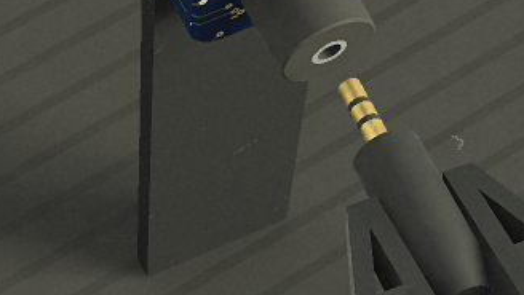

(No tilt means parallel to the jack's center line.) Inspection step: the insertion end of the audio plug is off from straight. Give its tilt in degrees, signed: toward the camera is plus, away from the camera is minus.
-13°
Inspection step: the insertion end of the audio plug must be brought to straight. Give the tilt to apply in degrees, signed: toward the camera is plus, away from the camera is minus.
13°
